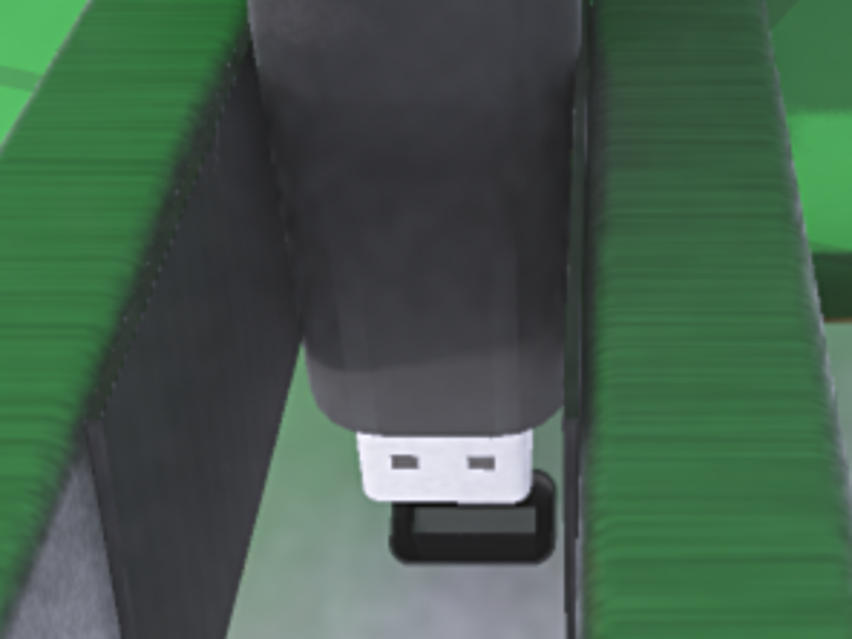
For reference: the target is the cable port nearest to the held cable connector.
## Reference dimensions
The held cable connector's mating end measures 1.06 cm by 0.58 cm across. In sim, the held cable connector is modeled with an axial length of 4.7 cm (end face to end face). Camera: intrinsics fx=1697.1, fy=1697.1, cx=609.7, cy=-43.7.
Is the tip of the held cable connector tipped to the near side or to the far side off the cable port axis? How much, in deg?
11° to the near side

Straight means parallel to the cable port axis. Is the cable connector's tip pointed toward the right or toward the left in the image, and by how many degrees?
Toward the left, 4°

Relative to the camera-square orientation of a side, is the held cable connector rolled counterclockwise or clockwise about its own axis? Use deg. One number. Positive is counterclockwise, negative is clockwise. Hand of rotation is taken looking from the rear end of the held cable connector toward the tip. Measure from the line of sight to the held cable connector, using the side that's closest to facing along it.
-8

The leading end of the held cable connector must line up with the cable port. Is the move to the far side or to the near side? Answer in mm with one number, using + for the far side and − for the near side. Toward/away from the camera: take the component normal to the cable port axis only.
0

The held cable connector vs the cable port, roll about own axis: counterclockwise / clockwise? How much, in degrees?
0°
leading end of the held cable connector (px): (449,462)
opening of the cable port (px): (473,516)
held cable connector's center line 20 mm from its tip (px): (435,271)
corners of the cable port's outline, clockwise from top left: (398,473), (553,473), (551,561), (391,561)
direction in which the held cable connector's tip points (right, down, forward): [-0.02, 0.74, 0.67]
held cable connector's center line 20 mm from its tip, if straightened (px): (421,336)
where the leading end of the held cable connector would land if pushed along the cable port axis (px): (460,515)
